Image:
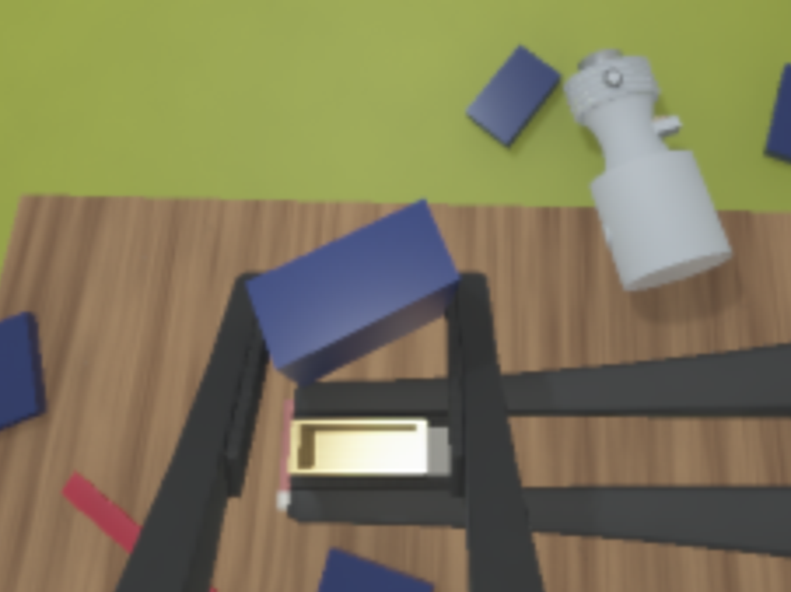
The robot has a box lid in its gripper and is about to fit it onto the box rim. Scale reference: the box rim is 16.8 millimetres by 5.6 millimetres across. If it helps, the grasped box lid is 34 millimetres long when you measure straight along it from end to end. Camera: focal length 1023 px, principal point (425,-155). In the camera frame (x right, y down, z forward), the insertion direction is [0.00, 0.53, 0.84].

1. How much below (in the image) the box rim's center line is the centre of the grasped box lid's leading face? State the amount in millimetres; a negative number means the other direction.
-14
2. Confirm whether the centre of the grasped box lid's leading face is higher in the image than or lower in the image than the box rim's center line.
higher
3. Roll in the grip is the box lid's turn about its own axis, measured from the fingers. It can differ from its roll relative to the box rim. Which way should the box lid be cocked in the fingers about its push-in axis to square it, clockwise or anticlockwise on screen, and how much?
clockwise, 24.4°
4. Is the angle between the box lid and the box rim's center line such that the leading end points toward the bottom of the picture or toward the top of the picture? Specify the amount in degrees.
1.9° up
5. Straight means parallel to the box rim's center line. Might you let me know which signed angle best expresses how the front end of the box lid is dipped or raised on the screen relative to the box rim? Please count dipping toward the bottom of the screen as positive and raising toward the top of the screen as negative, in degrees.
-1.9°
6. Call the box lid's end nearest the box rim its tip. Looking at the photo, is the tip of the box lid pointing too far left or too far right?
It's pointing too far left.
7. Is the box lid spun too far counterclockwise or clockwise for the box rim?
Counterclockwise
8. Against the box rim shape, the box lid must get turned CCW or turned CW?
CW
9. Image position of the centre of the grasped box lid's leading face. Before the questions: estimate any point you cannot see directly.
(362,317)
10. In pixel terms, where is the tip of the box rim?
(358,446)
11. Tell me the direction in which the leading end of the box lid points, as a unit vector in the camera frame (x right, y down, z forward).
[-0.03, 0.51, 0.86]
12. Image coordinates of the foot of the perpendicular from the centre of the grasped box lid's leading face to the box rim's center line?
(356,445)
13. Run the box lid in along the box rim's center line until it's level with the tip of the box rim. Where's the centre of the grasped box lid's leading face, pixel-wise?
(363,320)
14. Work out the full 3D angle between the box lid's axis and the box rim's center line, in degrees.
2.6
